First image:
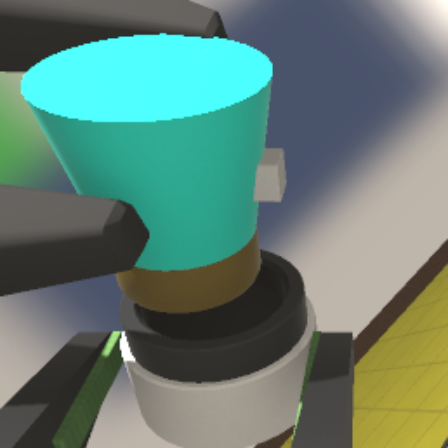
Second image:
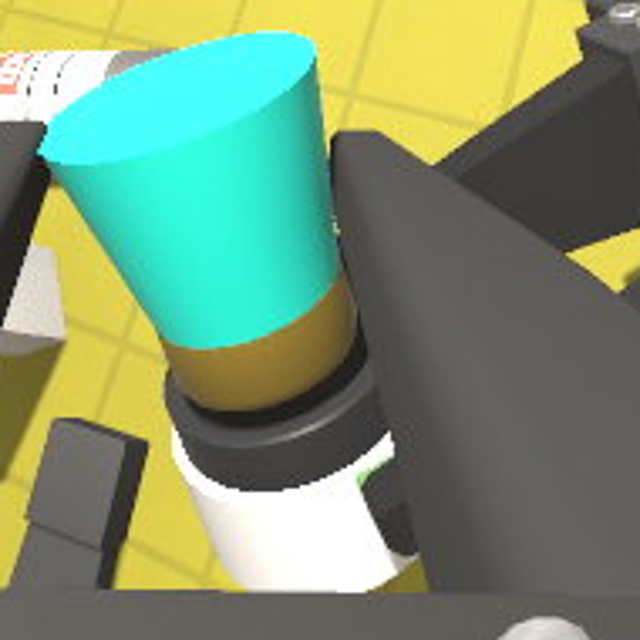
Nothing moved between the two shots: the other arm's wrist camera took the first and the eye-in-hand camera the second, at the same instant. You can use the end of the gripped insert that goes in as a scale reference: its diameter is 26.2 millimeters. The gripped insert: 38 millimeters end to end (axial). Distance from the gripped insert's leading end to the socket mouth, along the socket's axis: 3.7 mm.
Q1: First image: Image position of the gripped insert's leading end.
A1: (191, 272)
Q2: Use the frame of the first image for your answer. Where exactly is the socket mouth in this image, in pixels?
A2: (213, 292)
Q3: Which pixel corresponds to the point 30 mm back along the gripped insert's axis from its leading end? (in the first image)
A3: (161, 120)
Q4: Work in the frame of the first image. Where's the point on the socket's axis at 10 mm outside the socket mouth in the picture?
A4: (203, 247)
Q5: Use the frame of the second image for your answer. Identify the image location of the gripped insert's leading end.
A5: (266, 344)
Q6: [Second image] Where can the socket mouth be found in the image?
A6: (277, 347)
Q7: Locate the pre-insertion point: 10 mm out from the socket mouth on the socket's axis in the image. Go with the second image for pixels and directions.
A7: (254, 286)
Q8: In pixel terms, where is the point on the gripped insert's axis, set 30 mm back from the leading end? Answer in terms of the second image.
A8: (195, 144)
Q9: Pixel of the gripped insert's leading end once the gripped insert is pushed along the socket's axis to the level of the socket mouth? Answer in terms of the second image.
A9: (275, 367)
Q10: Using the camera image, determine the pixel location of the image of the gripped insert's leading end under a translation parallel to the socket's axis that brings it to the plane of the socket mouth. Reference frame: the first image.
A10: (195, 288)
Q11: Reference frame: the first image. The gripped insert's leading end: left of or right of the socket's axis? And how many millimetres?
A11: Left, 3.1 mm
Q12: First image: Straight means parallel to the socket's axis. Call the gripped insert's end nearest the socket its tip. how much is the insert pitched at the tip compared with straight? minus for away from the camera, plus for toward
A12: -2°
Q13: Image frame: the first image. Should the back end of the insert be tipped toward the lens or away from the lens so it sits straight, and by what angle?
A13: Away from the lens, 2°
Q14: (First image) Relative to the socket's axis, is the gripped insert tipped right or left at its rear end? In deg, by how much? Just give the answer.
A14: Right, 1°
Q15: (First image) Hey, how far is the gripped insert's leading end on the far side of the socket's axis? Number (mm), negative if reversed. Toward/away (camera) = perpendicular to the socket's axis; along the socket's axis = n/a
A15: 2.7
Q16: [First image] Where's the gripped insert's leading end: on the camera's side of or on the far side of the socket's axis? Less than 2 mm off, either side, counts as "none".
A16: Far side
